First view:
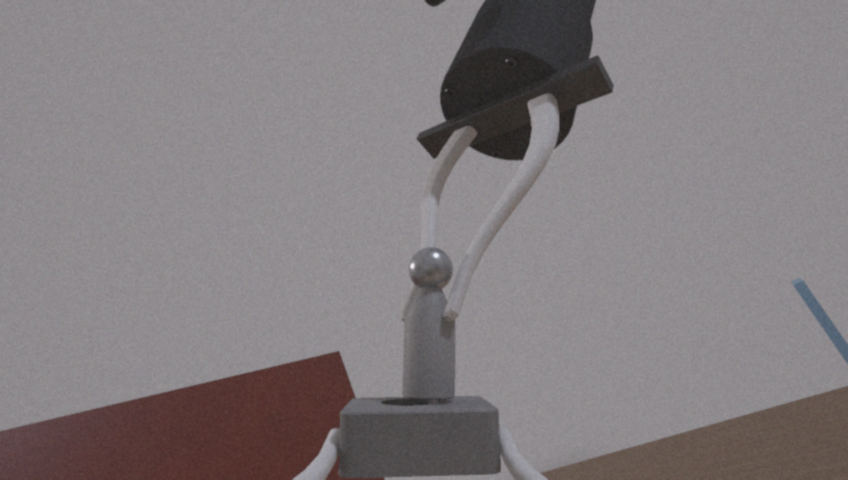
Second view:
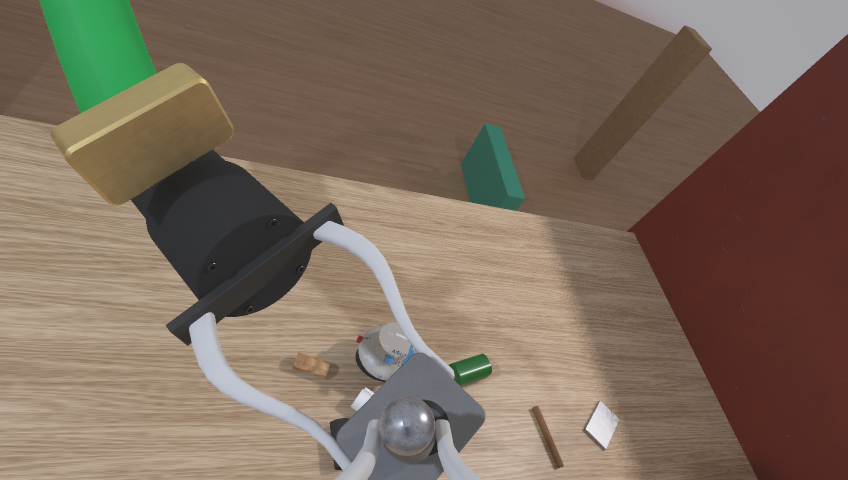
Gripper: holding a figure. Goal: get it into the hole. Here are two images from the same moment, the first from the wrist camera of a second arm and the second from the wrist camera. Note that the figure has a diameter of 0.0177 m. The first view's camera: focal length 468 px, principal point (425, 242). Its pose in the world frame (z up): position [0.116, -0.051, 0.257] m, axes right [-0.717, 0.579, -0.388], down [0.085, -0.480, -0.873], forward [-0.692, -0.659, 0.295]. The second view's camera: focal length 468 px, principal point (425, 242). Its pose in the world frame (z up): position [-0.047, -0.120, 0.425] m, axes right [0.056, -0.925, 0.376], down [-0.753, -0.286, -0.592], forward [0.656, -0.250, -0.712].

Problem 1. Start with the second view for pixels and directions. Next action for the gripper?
Shift the figure 4.9 mm to the right and 3.8 mm toward the top of the picture. Then push it straight in.
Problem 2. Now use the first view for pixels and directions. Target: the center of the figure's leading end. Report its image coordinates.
(428, 396)
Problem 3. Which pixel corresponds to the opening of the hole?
(410, 401)
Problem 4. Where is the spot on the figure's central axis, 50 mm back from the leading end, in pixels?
(431, 249)
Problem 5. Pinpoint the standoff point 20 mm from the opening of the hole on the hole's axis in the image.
(410, 340)
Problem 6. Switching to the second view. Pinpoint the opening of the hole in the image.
(423, 427)
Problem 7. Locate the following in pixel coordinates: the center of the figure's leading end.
(410, 437)
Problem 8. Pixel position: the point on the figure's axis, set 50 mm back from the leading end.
(406, 422)
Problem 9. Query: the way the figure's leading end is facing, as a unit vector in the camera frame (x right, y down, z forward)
[-0.01, 0.45, 0.89]
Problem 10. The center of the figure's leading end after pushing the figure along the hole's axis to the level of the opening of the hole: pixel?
(410, 438)
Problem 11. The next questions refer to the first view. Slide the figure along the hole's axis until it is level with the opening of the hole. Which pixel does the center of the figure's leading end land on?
(428, 401)
